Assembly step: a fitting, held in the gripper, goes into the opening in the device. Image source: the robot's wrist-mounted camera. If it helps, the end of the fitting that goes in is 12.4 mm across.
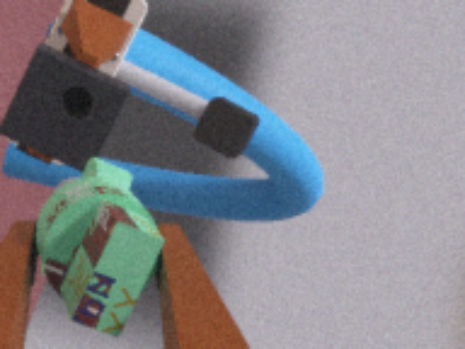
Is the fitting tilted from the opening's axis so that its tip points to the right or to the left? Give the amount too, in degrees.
left, 12 deg
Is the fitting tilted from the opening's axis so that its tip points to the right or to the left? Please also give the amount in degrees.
left, 12 deg
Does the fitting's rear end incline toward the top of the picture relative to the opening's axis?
yes
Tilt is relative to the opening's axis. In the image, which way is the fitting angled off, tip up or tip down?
Tip down
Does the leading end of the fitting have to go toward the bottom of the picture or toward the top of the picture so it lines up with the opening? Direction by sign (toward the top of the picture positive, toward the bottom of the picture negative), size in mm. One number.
13.2
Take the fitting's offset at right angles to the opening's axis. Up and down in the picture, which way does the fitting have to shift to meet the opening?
Up
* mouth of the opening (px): [76, 103]
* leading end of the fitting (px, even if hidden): [72, 198]
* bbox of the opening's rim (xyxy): [60, 86, 93, 119]
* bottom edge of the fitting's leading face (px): [72, 218]
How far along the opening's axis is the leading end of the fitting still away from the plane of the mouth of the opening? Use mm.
Can't tell exactly when looking along the axis: probably 61 to 87 mm. A look from the side would help.
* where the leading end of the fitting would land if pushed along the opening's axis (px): [80, 135]
